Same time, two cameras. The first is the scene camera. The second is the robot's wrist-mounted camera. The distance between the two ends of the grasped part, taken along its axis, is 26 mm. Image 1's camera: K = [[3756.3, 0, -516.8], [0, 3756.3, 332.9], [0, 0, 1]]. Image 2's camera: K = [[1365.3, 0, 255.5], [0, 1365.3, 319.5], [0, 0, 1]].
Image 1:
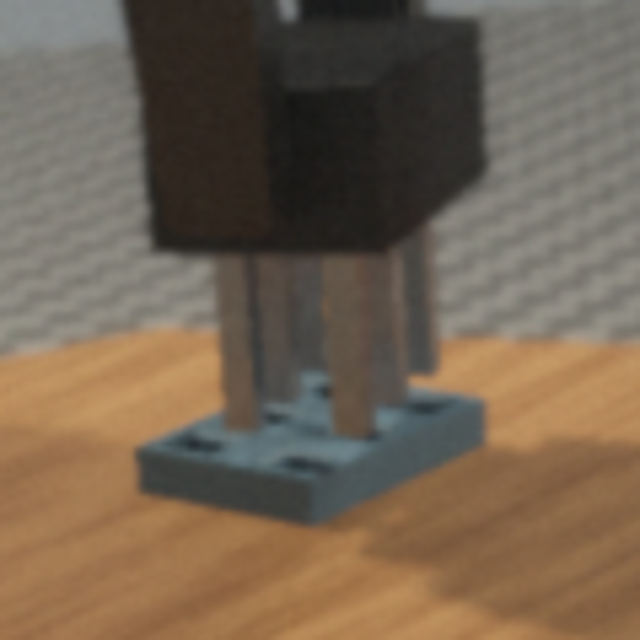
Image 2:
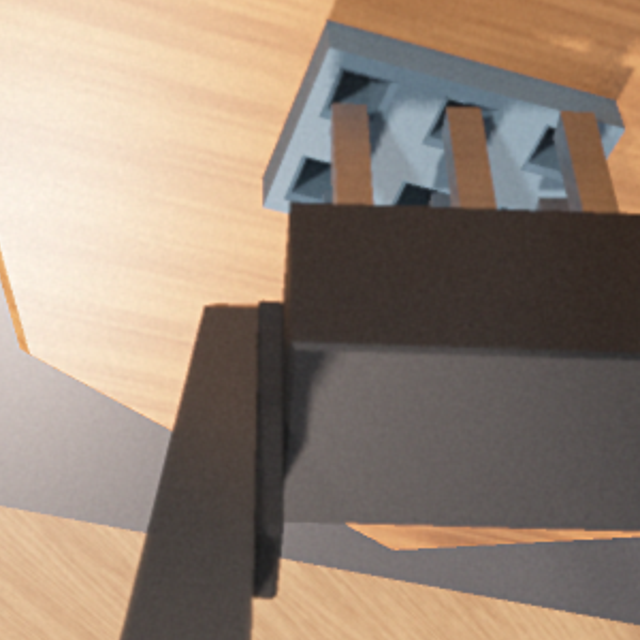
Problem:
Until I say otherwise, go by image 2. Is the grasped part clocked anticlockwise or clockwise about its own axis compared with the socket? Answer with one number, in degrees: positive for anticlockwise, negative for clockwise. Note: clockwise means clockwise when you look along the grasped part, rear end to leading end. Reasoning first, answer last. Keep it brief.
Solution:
Across its leading end, its midline runs from x=326, y=160 to x=578, y=168
Matched to the socket, that would run from x=334, y=133 to x=567, y=194
So it's rolled about 16° anticlockwise
=> +16
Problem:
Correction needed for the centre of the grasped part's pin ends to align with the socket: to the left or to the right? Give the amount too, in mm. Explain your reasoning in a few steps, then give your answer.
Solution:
Leading end at x=453, y=164, socket at x=439, y=169
Gap along the axis ≈ 2.0 mm
Pushed straight in, it lands at x=450, y=148
Its miss has a component of 13.7 px to the right
Scale that way ≈ 13.62 px/mm
Offset = 13.7 / 13.62 = 1.0 mm
=> left, 1.0 mm
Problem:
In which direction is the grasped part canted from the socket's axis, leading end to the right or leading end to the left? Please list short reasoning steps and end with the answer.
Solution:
Leading end at x=453, y=164
20 mm back along its center line: x=481, y=371
If it were straight, that would be at x=488, y=361
The difference has a component of 8.7 px to the left
At about 16.2 px/mm, that's 8.7 / 16.2 = 0.5 mm
Its rear end leans asin(0.5 / 20) = 1° that way, so its leading end points to the right
=> right
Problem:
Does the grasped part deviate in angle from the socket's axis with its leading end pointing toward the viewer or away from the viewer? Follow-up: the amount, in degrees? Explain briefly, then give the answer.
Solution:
If it were straight, the grasped part would be seen about 38° from end-on
It's seen about 41° from end-on
Its rear end leans 41 - 38 = 3° away from the viewer, so its leading end points toward the viewer
=> toward, 3 degrees
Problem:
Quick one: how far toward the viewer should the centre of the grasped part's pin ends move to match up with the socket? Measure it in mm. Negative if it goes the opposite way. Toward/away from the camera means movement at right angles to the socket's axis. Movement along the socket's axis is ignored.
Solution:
-1.7
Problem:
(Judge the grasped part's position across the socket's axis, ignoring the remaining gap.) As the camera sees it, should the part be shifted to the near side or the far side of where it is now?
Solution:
the far side
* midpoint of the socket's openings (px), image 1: x=312, y=421
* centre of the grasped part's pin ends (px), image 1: x=335, y=400
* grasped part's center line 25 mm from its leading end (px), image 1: x=313, y=64
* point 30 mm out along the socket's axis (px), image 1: x=302, y=21
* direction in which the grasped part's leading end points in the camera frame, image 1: [0.11, 0.97, 0.23]
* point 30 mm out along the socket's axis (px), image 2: x=492, y=482
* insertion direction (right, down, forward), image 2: [-0.01, -0.69, 0.72]
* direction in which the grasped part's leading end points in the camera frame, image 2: [0.01, -0.73, 0.69]
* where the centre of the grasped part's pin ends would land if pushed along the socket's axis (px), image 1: x=336, y=426
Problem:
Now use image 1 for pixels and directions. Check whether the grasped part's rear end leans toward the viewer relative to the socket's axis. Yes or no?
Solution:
no
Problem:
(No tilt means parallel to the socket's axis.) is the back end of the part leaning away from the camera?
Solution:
yes
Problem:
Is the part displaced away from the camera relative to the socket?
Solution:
No
